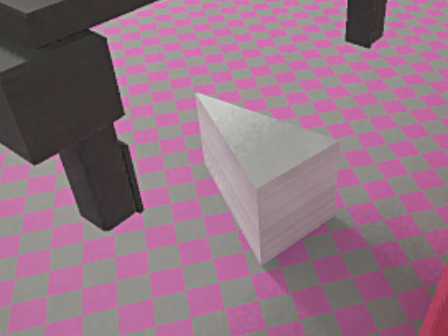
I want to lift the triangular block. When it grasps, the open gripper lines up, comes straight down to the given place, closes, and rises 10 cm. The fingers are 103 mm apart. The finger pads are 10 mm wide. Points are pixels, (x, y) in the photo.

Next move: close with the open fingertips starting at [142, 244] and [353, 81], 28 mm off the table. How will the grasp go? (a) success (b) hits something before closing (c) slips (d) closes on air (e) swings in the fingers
a
